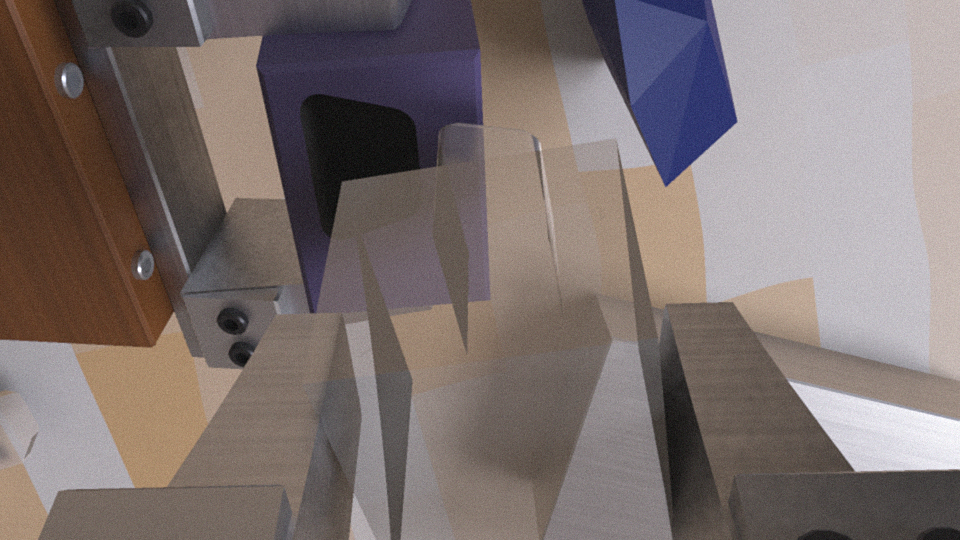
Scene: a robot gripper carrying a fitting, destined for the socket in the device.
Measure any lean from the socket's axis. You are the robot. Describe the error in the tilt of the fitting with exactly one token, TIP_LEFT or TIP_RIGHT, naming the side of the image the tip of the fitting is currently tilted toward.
TIP_RIGHT

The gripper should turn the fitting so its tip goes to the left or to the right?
So the tip goes to the left.

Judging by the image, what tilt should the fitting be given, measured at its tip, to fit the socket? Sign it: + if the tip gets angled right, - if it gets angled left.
-5°

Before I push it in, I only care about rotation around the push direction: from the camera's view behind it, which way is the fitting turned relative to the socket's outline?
Counterclockwise

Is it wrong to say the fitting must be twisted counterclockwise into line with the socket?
Yes

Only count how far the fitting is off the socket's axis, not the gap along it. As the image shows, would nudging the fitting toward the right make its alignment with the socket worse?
Yes

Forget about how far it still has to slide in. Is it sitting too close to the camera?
Yes

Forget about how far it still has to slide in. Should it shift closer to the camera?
No

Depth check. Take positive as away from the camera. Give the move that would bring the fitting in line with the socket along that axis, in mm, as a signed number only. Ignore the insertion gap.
+1.0
